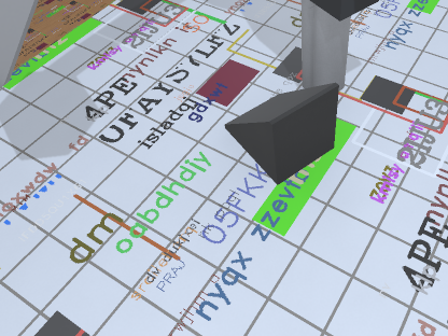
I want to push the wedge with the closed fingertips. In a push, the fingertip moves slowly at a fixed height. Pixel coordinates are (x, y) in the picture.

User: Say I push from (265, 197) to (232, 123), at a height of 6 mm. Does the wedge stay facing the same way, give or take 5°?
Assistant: No.
